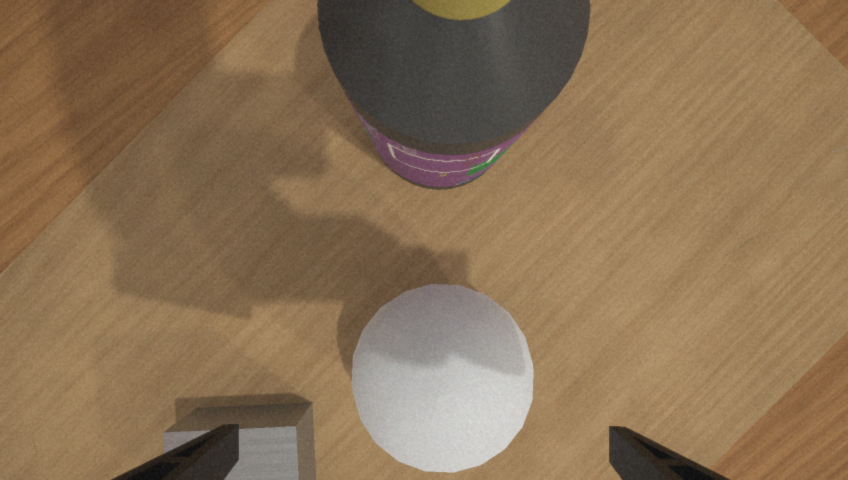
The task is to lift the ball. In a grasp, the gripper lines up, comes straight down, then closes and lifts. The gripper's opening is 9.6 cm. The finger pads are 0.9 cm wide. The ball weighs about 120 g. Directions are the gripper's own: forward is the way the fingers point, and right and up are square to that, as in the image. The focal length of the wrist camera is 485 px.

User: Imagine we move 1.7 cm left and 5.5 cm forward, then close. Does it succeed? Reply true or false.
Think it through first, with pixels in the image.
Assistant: Open fingertips: (248, 379) and (506, 380)
Their height above the table: 5.3 cm
Way in: a finger hits the ball at (512, 387).
Answer: false

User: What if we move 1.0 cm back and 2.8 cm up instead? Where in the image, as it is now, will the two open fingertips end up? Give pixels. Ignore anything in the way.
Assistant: (223, 342) and (624, 344)

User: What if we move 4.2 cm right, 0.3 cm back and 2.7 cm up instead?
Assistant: (402, 343) and (782, 345)

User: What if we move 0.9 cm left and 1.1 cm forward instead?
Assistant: (223, 424) and (562, 426)

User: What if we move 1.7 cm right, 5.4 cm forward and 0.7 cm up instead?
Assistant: (339, 361) and (599, 362)

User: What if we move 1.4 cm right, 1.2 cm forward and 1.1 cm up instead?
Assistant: (303, 384) and (641, 386)

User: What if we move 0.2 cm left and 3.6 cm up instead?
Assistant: (232, 301) and (603, 303)
